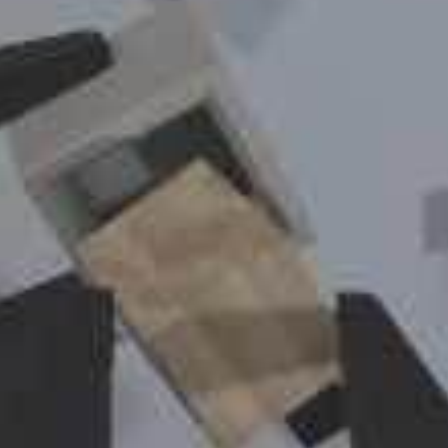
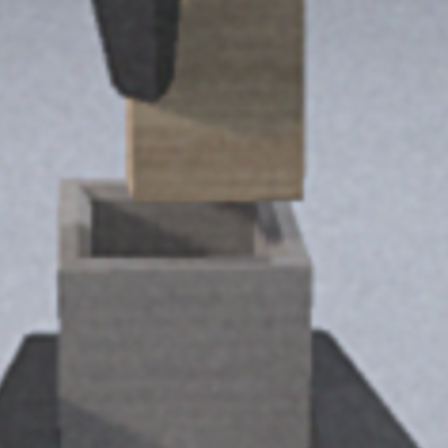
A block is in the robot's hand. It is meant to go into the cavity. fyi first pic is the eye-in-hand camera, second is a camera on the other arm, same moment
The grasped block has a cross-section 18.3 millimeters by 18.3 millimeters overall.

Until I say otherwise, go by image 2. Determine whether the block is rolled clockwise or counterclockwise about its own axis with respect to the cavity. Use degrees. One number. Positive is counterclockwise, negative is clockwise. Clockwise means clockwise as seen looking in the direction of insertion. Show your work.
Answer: Across its leading end, its midline runs from x=128, y=189 to x=292, y=187
Matched to the cavity, that would run from x=128, y=189 to x=292, y=188
So it's rolled about 1° counterclockwise
=> 1
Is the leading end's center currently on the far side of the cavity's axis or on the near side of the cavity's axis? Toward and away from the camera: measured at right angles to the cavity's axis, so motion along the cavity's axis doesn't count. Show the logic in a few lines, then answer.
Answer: Image 2: leading end at x=210, y=188, cavity at x=177, y=218
Image 1: leading end at x=173, y=260, cavity at x=171, y=209
Let g be the gap along the axis, d the offset away from image 2's camera, and s the offset to the right in image 2
s ≈ 3.7 mm
In image 2 it looks 3.3 mm out along the axis: 0.93 g + 0.37 d = 3.3
In image 1 it looks -1.9 mm across the axis (right is positive): 1.0 d + 0.09 s = -1.9
Solving: g = 4.4 mm, d = -2.2 mm
=> near side
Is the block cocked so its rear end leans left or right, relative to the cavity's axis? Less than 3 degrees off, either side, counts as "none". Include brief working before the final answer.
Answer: Leading end at x=210, y=188
20 mm back along its center line: x=210, y=10
If it were straight, that would be at x=212, y=16
The difference has a component of 1.2 px left
At about 9.12 px/mm, that's 1.2 / 9.12 = 0.1 mm
Its rear end leans asin(0.1 / 20) = 0° that way
=> none
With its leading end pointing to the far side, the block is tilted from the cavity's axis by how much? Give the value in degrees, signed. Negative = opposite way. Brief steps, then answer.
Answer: If it were straight, the block would be seen about 69° from end-on
It's seen about 81° from end-on
Its rear end leans 81 - 69 = 12° to the far side, so its leading end points to the near side
=> -12
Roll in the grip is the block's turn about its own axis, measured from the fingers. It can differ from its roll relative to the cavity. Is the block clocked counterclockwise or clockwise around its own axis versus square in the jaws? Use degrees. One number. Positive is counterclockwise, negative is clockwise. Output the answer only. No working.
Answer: 32
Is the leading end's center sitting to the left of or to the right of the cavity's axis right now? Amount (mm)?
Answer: right, 3.7 mm
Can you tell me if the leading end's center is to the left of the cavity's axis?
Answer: no
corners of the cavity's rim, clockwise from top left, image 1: x=60, y=187, x=206, y=105, x=279, y=232, x=138, y=310
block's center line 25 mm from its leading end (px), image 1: x=255, y=348
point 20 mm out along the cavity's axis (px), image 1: x=202, y=292
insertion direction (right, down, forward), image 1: [-0.14, -0.35, 0.93]
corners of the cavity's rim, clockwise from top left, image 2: x=89, y=188, x=254, y=186, x=273, y=250, x=92, y=253
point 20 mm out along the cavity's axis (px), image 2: x=177, y=50
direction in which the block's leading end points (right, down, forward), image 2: [0.01, 1.00, 0.08]
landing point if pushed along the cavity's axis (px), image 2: x=210, y=226
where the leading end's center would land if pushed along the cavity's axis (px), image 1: x=167, y=242
